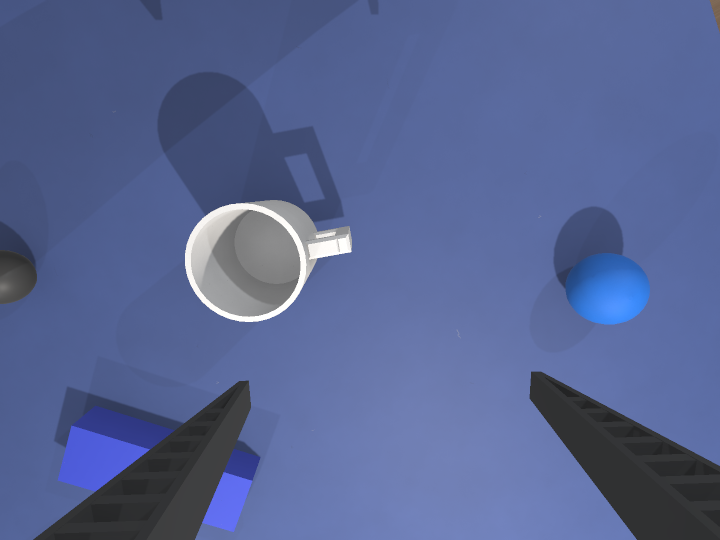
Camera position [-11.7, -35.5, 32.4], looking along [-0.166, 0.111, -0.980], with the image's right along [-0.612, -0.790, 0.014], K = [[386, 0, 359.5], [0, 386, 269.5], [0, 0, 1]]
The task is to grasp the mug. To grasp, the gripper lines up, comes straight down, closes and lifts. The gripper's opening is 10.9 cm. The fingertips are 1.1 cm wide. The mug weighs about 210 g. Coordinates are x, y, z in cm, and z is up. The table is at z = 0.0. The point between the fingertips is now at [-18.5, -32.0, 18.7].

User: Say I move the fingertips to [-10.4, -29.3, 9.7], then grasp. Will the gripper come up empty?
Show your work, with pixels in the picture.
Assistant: Open fingertips: [164, 242] and [349, 237]
Their height above the table: 9.7 cm
Way in: clear.
Between the pads: nothing. They close 0.5 cm short of it.
Answer: Yes.
